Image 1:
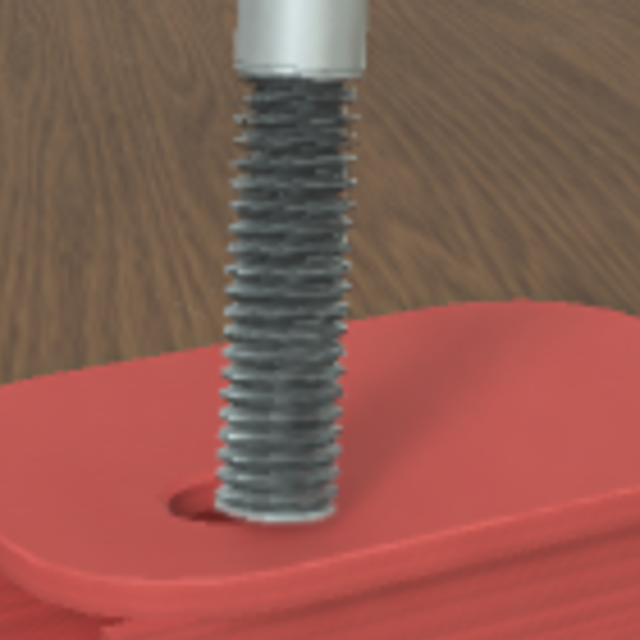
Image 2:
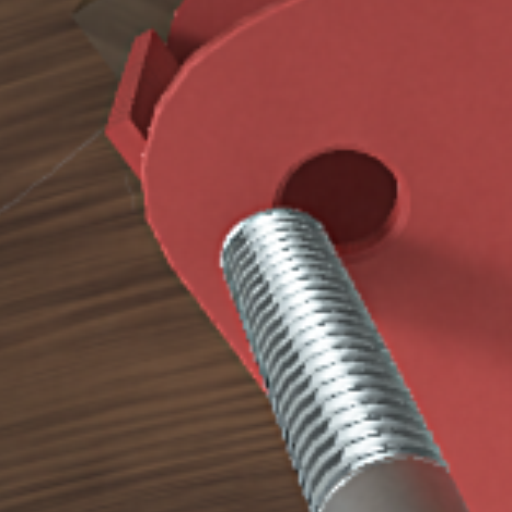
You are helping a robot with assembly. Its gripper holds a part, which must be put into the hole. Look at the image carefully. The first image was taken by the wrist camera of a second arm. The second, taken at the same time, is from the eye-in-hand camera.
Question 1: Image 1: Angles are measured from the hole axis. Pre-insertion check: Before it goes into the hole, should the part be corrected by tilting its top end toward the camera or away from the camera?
Its top end should be tilted 9° toward the camera.
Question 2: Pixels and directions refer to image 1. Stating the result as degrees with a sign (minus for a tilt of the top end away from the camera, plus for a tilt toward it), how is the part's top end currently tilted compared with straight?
-9°
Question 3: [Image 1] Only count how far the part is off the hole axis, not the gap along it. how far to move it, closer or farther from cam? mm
farther, 7.7 mm
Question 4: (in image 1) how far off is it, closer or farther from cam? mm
closer, 7.7 mm
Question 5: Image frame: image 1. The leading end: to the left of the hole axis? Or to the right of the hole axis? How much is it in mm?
right, 4.0 mm
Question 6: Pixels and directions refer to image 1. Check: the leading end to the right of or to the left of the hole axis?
right
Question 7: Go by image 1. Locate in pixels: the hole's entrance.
(232, 494)
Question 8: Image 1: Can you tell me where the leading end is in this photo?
(275, 510)
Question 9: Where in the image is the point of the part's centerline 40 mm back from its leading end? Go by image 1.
(299, 78)
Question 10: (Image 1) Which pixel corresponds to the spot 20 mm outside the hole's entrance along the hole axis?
(221, 297)
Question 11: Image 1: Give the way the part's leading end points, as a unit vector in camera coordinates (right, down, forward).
[-0.07, 0.96, 0.26]
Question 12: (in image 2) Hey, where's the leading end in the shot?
(273, 251)
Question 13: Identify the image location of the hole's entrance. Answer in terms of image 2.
(342, 206)
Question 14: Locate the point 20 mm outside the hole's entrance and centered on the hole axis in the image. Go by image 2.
(365, 292)
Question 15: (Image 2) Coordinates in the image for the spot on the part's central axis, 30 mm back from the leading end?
(350, 424)
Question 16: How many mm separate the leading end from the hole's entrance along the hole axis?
1.2 mm
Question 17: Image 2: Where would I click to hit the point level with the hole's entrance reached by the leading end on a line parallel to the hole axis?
(272, 246)
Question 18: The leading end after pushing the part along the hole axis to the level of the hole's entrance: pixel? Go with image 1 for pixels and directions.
(276, 522)
